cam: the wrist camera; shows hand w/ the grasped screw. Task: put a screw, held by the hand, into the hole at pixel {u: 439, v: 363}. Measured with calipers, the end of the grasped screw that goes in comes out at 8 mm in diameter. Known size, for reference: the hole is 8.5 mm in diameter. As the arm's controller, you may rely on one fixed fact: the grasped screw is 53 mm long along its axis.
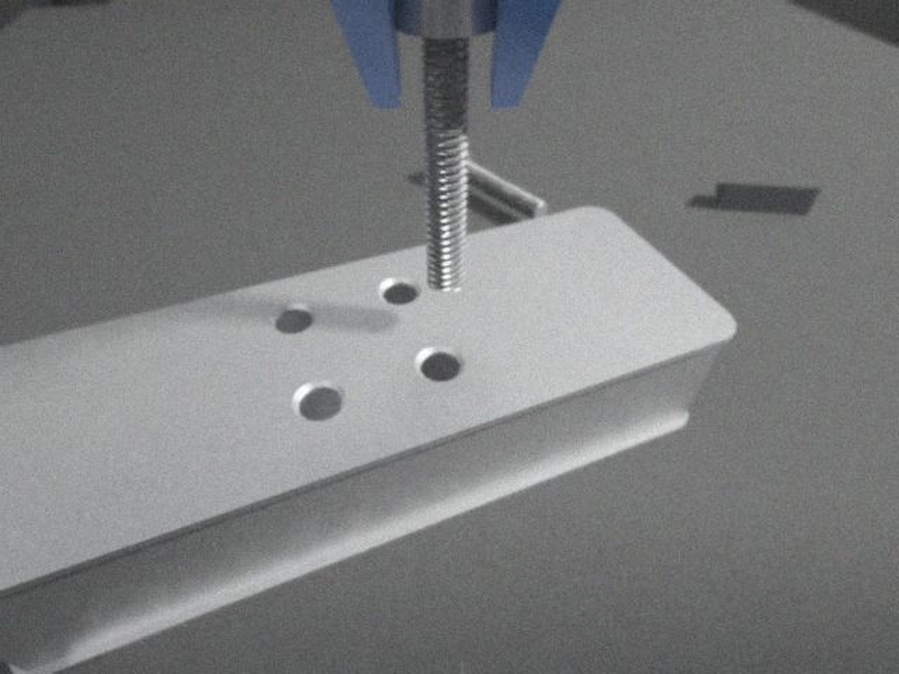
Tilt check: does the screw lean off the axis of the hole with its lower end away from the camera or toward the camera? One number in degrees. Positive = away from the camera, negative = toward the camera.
-4.1
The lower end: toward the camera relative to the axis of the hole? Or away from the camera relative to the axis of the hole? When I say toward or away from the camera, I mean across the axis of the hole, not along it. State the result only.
Away
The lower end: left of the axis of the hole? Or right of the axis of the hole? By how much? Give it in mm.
1.3 mm right
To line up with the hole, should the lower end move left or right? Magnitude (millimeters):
1.3 mm left
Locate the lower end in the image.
(445, 283)
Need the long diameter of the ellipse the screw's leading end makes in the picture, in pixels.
37
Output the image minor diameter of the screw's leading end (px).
21
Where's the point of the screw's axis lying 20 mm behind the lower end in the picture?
(445, 194)
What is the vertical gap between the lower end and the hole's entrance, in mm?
11.8
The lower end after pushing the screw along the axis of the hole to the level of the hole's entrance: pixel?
(445, 324)
